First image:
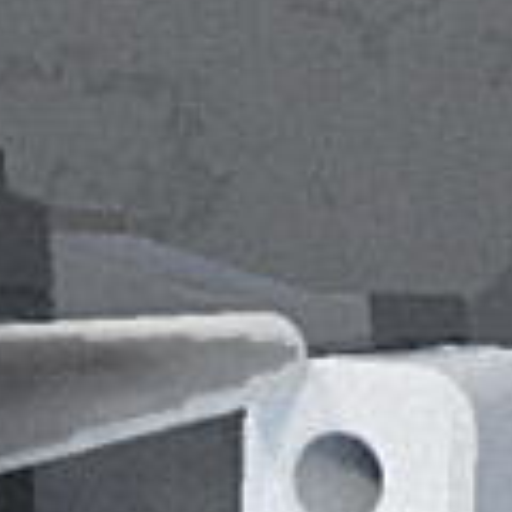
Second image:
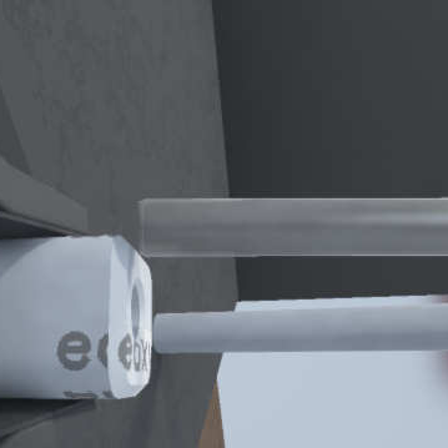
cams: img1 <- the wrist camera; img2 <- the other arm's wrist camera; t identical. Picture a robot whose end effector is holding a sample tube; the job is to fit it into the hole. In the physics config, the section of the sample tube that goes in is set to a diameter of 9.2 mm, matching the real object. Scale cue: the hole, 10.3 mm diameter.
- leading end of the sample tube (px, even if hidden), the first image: [265, 356]
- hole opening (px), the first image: [335, 481]
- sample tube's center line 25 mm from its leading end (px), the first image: [189, 368]
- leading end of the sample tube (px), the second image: [139, 228]
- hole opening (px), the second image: [138, 312]
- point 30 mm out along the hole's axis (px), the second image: [316, 309]
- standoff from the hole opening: 0.2 cm
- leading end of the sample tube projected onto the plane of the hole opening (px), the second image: [130, 228]
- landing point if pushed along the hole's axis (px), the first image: [271, 355]

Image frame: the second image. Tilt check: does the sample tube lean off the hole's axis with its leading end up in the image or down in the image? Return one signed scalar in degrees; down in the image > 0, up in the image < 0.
-1

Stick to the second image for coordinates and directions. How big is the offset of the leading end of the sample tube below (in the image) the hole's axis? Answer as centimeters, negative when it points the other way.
-1.4

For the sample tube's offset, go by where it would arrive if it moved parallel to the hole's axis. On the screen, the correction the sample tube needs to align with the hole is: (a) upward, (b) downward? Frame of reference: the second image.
(b) downward

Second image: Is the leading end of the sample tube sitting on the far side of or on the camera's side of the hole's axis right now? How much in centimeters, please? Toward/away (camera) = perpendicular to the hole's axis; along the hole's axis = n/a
0.4 cm to the camera's side

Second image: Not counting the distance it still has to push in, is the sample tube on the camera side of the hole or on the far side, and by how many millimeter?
On the camera side, 4 mm.

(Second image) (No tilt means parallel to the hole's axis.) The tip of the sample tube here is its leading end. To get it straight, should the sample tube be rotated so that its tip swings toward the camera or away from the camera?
Away from the camera
